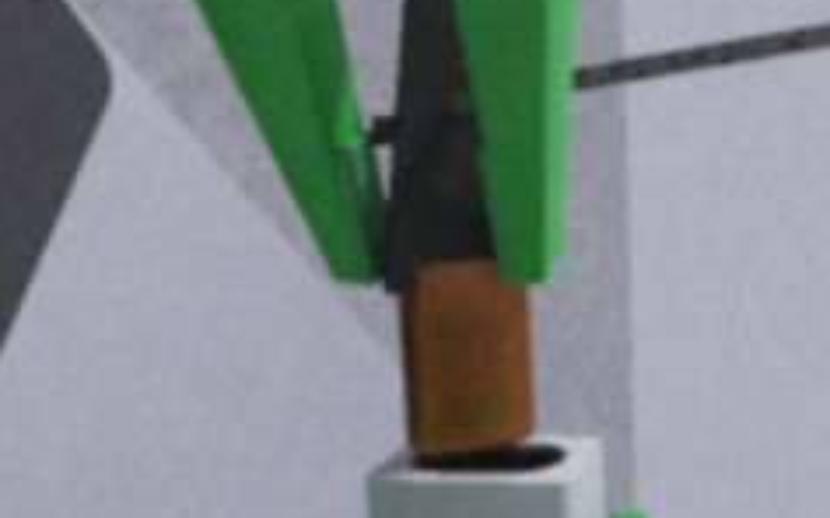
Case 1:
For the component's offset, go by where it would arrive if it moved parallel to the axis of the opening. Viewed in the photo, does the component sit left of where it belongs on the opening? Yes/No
Yes
